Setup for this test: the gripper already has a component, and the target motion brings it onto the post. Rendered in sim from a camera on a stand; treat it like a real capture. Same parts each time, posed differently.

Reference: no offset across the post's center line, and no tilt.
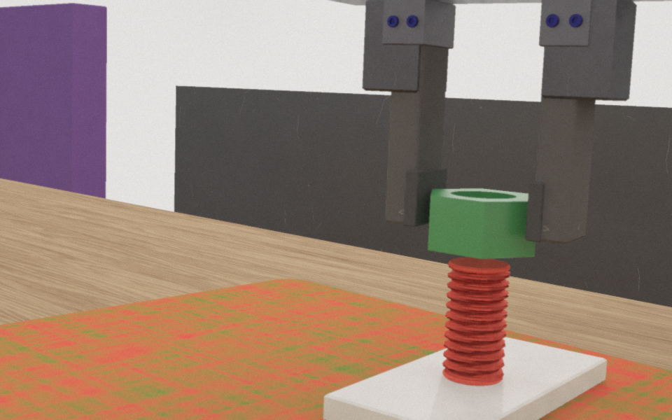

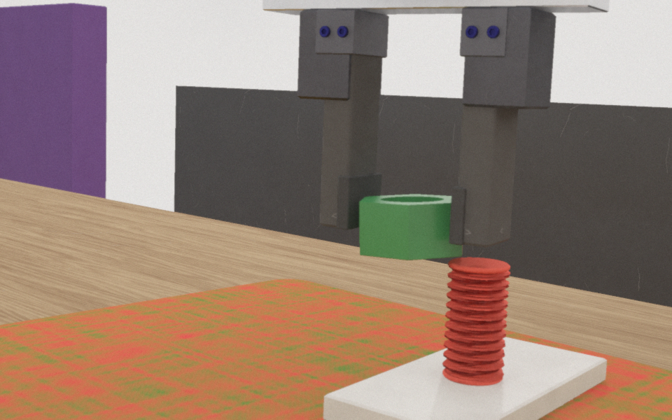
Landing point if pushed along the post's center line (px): [412, 255]
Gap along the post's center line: 1 mm

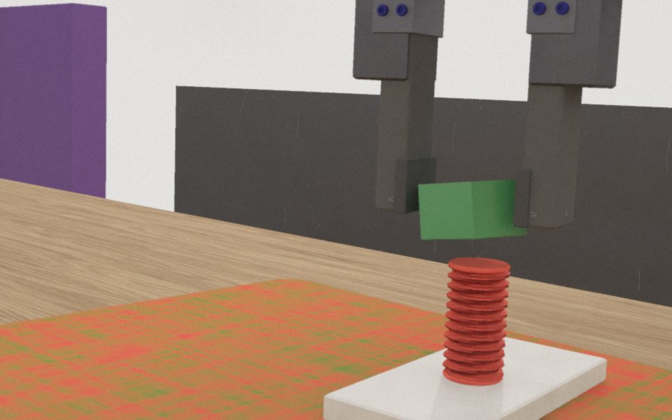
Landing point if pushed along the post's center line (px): [471, 261]
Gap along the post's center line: 10 mm

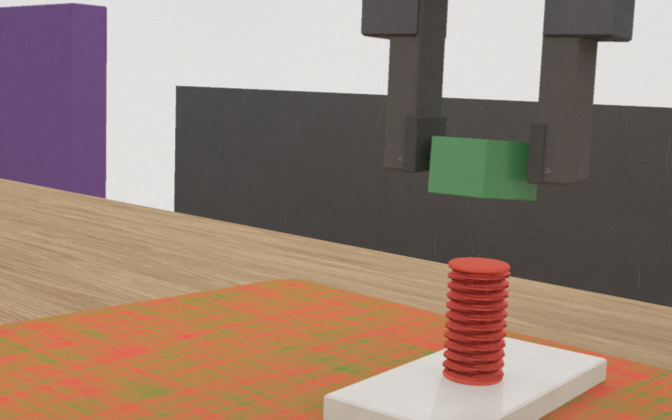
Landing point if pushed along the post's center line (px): [476, 263]
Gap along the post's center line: 26 mm

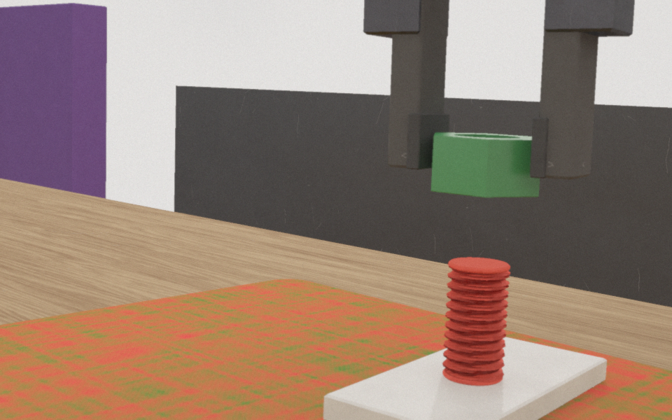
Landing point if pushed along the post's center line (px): [479, 262]
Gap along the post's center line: 27 mm
